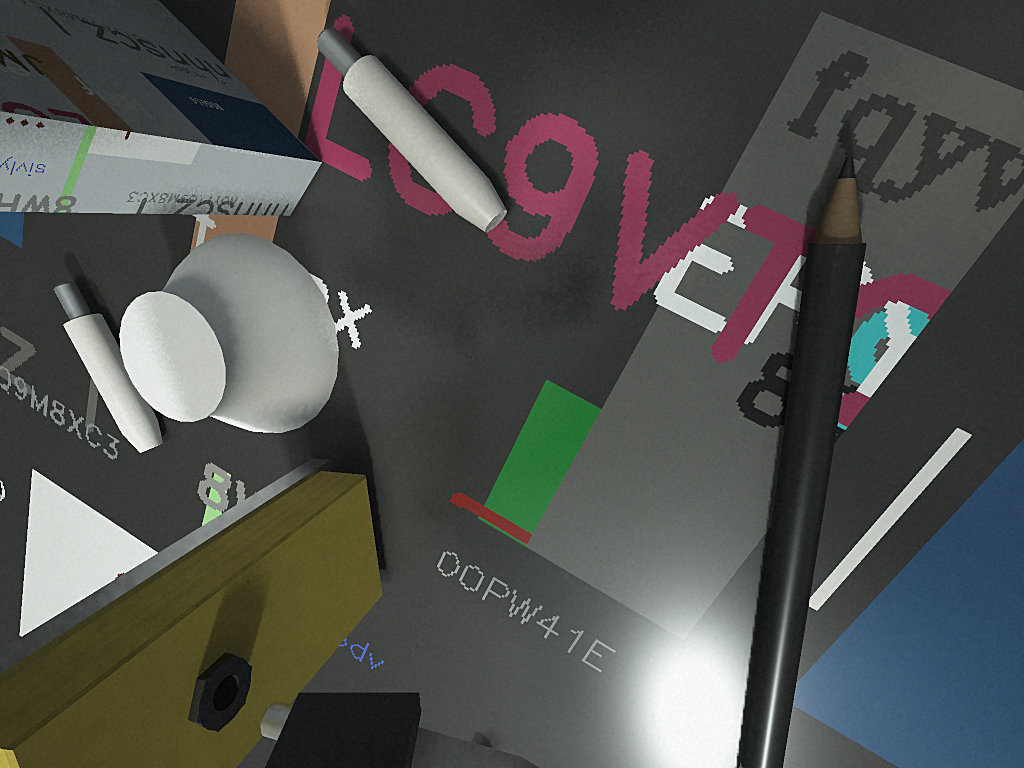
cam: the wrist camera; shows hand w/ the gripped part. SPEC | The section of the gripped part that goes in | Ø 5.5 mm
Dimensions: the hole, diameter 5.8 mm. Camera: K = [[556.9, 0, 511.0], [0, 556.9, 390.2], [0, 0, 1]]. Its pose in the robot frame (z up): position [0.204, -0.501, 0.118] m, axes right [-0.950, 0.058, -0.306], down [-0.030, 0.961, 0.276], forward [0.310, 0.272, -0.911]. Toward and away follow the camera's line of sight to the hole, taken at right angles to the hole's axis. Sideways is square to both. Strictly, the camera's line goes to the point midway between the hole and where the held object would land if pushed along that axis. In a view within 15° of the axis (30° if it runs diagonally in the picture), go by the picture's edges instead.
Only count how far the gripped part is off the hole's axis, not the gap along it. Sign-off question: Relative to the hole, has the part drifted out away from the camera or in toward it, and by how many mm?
Out away from the camera, 2 mm

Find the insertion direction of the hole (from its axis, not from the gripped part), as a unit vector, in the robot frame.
[1.00, 0.00, 0.00]

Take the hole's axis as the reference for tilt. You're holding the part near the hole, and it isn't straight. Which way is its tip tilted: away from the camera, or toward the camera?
toward

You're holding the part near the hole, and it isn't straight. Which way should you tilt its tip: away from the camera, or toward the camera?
away

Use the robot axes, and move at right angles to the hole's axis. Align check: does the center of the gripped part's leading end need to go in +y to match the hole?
no

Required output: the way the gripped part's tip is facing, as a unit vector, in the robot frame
[1.00, -0.06, 0.00]

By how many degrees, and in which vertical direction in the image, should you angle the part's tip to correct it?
2° down

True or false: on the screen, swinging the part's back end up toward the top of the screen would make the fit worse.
False

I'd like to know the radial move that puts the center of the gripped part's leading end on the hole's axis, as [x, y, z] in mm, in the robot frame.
[0.0, -2.6, -0.4]
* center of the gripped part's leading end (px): (268, 717)
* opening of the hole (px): (226, 692)
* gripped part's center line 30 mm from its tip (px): (425, 766)
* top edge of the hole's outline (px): (234, 674)
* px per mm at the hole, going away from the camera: 3.7
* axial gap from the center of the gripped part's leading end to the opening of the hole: 9 mm
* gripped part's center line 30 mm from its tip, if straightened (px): (424, 757)
